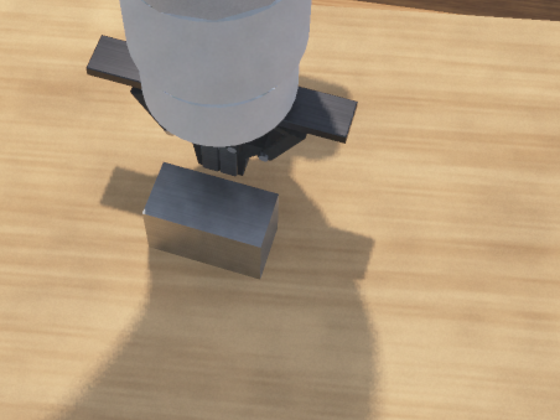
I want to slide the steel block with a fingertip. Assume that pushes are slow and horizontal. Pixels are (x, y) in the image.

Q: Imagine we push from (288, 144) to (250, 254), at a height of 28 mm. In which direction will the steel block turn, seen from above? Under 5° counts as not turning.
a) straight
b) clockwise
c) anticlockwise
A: b

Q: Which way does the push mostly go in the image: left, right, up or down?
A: down
